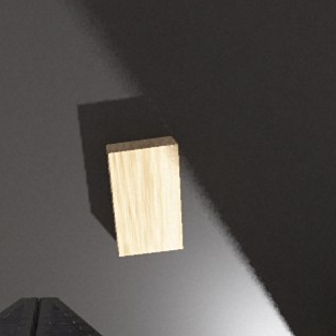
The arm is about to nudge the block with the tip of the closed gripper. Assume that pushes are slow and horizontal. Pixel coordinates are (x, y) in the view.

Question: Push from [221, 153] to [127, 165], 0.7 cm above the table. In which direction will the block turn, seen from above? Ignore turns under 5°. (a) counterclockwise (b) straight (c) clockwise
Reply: a
